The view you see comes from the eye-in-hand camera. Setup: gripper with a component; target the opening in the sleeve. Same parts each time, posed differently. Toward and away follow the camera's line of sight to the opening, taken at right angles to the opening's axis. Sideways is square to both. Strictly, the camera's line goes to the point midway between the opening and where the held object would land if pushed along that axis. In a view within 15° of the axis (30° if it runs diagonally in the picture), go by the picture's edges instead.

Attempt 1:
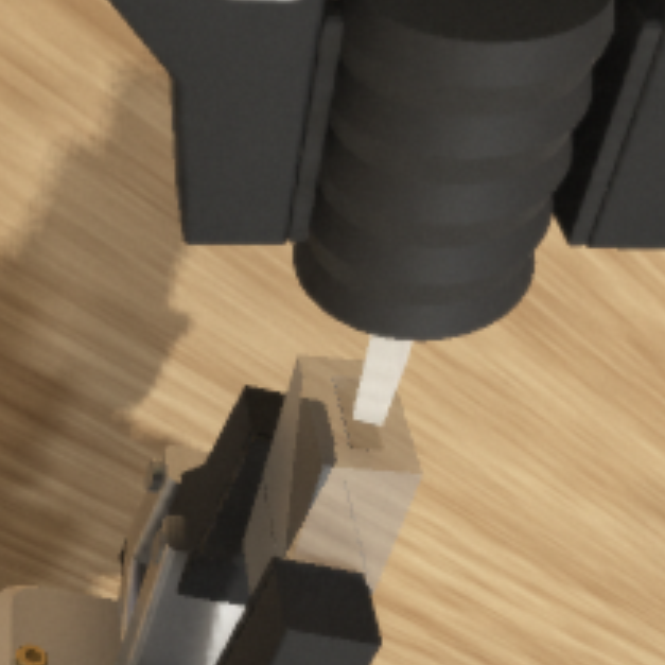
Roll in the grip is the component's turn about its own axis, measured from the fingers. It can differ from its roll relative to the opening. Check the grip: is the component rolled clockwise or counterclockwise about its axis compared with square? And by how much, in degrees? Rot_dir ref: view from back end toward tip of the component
clockwise, 23 deg

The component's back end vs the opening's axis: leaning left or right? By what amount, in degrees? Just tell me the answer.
left, 5 deg

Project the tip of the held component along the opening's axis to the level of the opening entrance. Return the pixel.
(371, 413)

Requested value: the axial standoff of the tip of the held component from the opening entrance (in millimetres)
2.9 mm

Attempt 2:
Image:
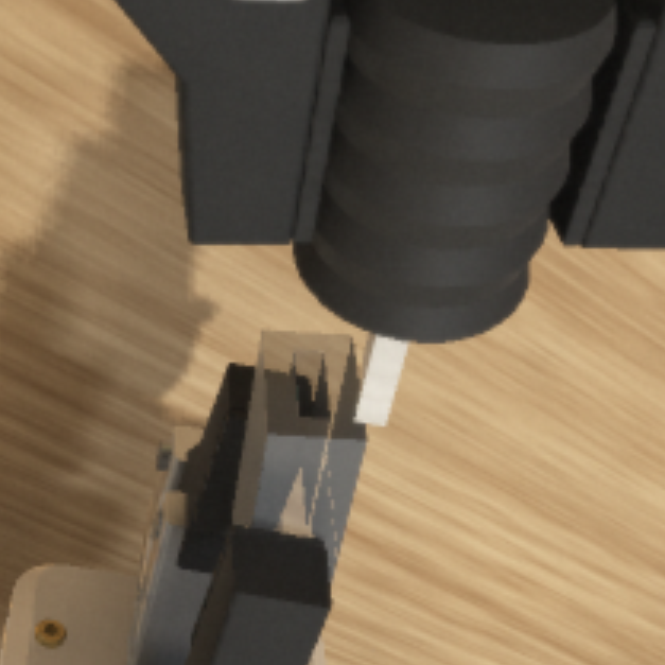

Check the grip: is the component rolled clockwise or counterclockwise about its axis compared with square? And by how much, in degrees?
clockwise, 14 deg

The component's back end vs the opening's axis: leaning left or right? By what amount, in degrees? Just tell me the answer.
right, 1 deg

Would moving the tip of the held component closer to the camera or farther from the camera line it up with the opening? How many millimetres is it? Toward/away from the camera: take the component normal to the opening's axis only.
farther, 4.3 mm

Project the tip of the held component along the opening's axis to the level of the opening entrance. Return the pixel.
(367, 417)

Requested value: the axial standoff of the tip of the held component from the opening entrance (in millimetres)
3.4 mm

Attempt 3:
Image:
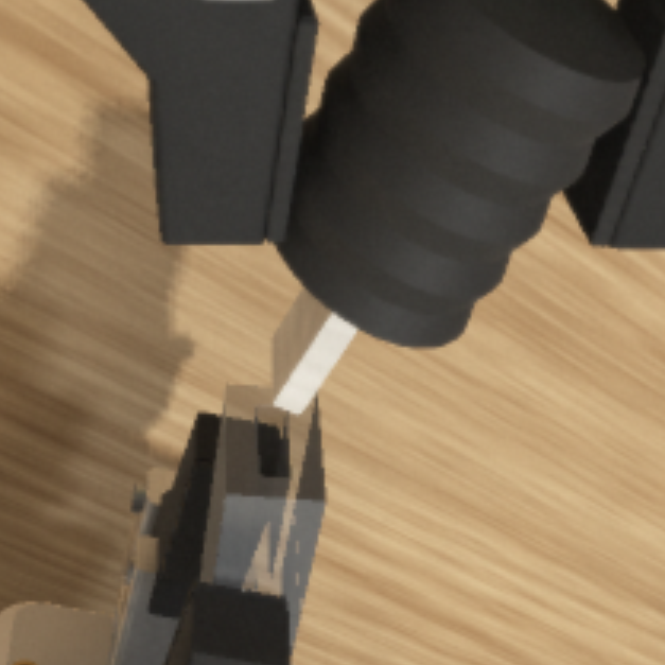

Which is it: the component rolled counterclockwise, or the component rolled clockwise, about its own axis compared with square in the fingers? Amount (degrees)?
clockwise, 7 deg

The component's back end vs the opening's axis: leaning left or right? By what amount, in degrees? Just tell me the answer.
right, 20 deg

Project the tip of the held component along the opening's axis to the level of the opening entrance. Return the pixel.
(273, 439)

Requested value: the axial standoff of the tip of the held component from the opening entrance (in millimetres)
8.4 mm

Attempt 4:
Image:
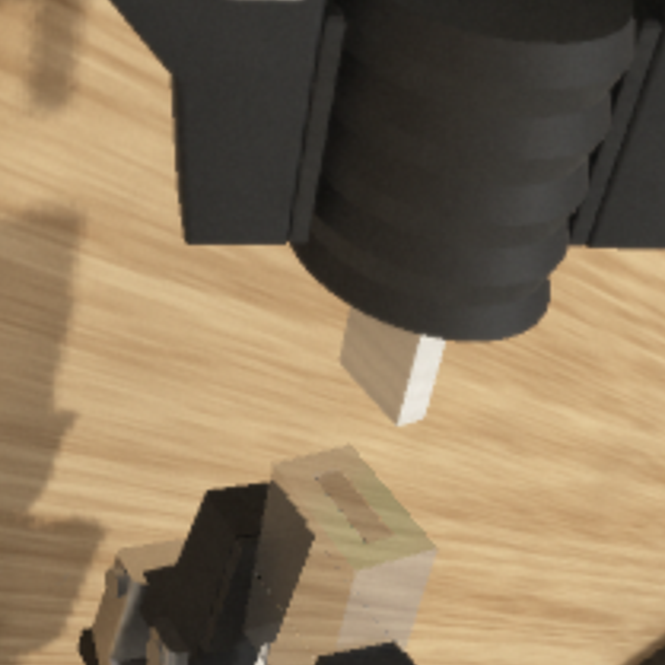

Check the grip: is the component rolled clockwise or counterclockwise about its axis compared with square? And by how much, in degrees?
counterclockwise, 21 deg

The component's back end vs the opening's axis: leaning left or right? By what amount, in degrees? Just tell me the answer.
0 deg

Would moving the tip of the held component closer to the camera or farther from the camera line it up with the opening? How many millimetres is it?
closer, 0.1 mm

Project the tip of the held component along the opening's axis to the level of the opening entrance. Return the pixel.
(352, 503)

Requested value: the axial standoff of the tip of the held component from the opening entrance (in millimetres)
15.8 mm
